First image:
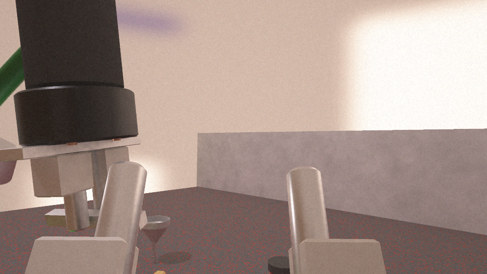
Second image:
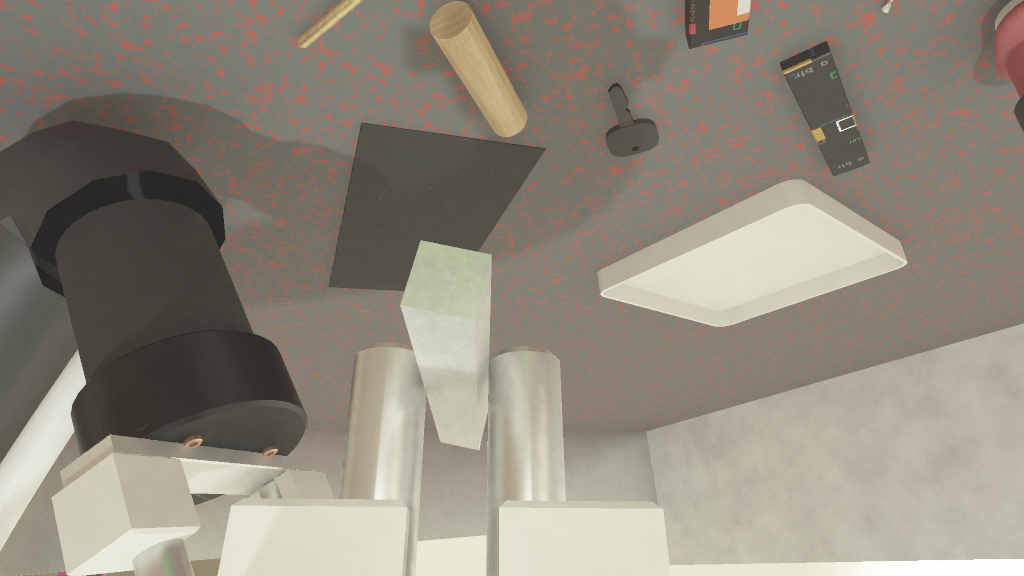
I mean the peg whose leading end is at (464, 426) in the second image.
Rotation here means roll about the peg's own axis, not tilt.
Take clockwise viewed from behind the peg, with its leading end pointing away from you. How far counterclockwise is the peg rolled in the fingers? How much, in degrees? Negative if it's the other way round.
-11.7
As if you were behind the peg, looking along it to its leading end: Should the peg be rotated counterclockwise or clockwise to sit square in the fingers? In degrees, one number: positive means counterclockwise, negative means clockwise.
11.7
